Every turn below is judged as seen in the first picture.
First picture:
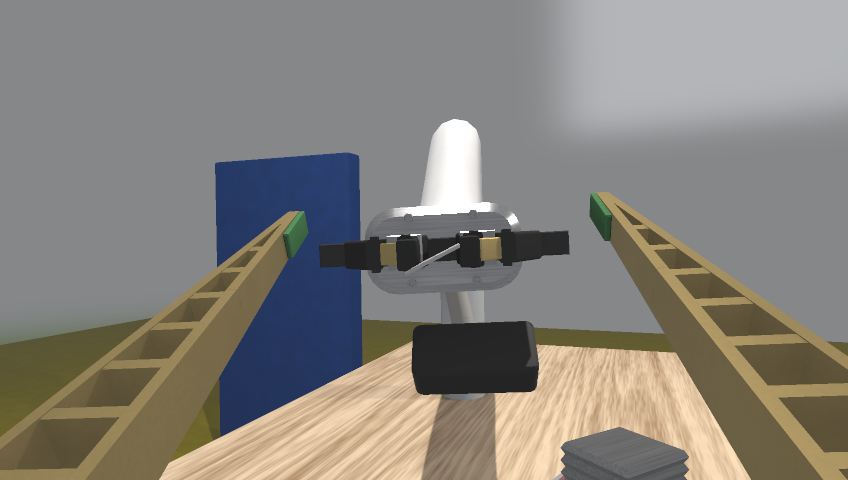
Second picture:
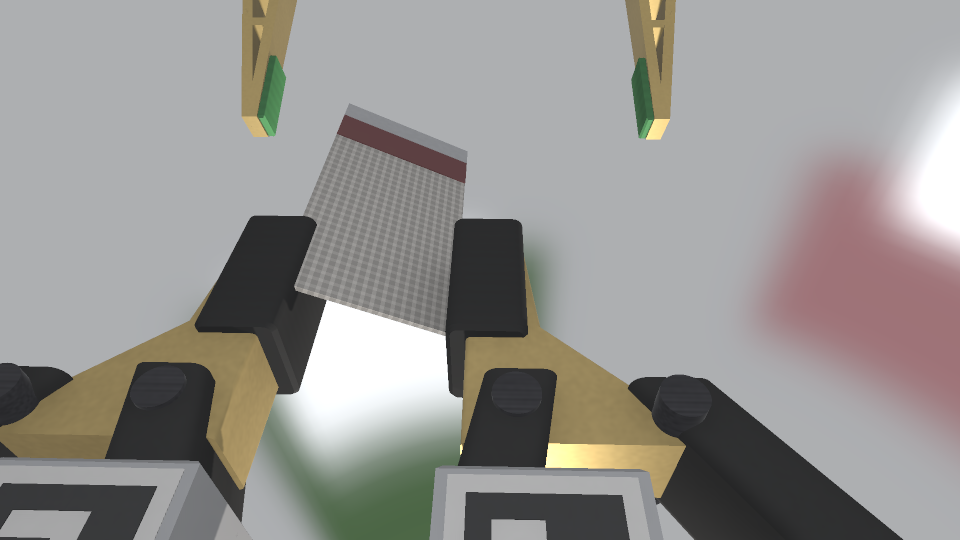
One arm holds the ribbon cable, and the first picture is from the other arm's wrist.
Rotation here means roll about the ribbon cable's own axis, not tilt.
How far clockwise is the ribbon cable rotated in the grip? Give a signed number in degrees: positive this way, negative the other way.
-24

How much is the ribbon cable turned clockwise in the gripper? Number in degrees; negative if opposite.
-24
